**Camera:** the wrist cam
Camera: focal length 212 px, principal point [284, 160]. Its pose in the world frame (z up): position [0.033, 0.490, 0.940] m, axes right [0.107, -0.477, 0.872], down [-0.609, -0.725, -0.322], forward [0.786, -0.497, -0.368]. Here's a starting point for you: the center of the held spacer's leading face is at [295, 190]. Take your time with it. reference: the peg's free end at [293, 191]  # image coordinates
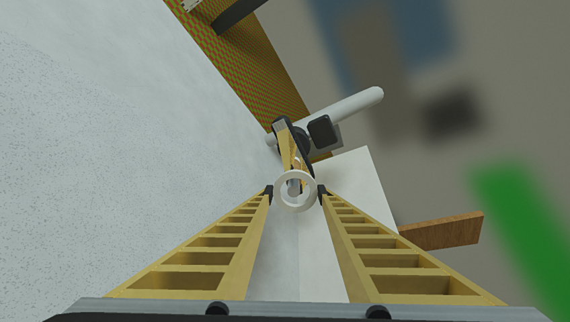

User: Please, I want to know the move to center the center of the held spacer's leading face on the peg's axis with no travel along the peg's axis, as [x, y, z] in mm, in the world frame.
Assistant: [-4.5, -9.9, -6.1]
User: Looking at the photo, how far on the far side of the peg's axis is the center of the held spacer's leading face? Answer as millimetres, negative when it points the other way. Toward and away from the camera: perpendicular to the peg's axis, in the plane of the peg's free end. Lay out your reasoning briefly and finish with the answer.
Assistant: Leading end at [295, 190], peg at [293, 191]
Gap along the axis ≈ 23.8 mm
Pushed straight on, it lands at [295, 178]
Its miss has a component of 13.0 px closer to the camera
Scale that way ≈ 1.05 px/mm
Offset = 13.0 / 1.05 = 12.4 mm
Final answer: -12.4
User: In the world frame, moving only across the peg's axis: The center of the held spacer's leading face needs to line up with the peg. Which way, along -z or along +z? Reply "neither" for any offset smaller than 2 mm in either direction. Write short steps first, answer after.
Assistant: Move right ≈ -1.3 mm, along [0.07, -0.45, 0.89]
Move farther from the camera ≈ 12.4 mm, along [-0.35, -0.84, -0.40]
z: -1.3 × 0.89 + 12.4 × -0.4 = -6.1 mm
Final answer: -z
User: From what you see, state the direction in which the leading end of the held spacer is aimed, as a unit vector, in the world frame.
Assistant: [0.91, -0.33, -0.24]
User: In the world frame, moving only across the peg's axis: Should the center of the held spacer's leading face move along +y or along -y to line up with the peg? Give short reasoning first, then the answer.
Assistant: Move right ≈ -1.3 mm, along [0.07, -0.45, 0.89]
Move farther from the camera ≈ 12.4 mm, along [-0.35, -0.84, -0.40]
y: -1.3 × -0.45 + 12.4 × -0.84 = -9.8 mm
Final answer: -y
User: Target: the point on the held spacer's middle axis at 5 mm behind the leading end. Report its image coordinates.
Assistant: [295, 192]
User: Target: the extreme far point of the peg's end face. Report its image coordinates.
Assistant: [293, 197]
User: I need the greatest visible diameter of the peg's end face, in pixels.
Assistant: 13
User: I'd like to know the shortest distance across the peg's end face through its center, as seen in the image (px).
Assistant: 12
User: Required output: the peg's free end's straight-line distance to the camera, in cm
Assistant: 19.0 cm
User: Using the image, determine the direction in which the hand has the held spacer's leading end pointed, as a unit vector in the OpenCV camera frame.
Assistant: [0.05, -0.24, 0.97]
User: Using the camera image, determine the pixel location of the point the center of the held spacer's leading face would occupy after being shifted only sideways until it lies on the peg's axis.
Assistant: [293, 204]
